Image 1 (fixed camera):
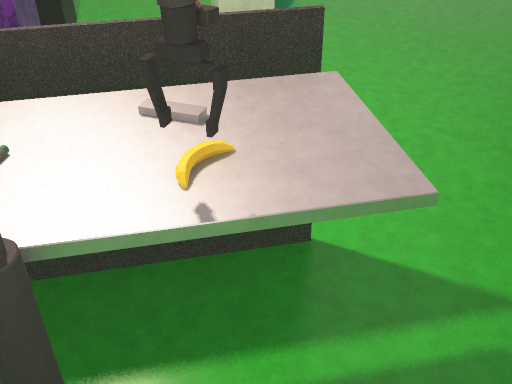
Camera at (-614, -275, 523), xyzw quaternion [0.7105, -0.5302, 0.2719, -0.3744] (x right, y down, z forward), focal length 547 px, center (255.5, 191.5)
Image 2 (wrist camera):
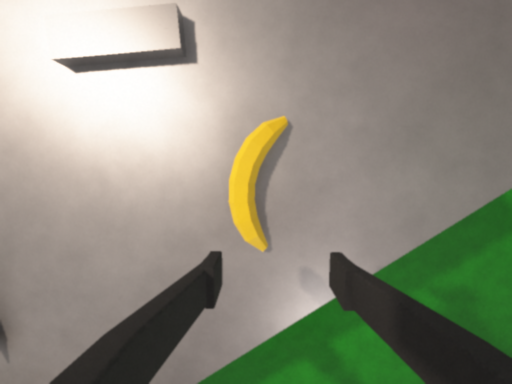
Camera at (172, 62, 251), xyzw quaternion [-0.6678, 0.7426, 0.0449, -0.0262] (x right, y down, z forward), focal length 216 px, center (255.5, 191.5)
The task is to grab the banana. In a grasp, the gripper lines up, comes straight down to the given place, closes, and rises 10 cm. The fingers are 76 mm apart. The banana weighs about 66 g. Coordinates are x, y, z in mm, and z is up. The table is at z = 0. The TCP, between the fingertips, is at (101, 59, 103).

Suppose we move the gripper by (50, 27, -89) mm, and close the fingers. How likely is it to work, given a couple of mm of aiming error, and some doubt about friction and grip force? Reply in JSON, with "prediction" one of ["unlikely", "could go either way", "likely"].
{"prediction": "could go either way"}

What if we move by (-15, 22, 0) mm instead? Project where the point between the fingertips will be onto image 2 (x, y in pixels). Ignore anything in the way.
(246, 291)

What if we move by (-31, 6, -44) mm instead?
(268, 279)
